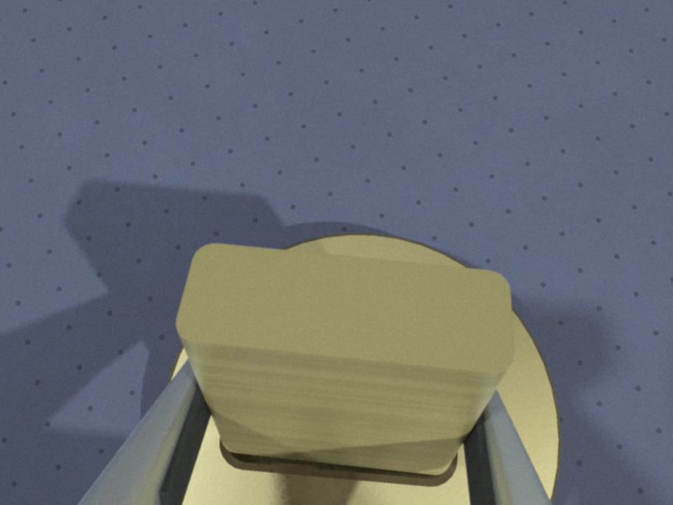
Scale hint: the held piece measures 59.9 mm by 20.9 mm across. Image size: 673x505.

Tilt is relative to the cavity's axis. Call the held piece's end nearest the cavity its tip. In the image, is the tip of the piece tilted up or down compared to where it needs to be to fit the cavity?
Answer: down

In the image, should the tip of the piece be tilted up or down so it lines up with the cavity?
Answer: up

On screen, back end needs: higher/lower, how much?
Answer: Lower, 18°

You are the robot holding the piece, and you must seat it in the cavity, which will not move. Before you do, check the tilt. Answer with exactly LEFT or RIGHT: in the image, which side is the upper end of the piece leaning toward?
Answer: RIGHT

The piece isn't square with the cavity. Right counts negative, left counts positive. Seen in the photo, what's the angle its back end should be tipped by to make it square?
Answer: 2°
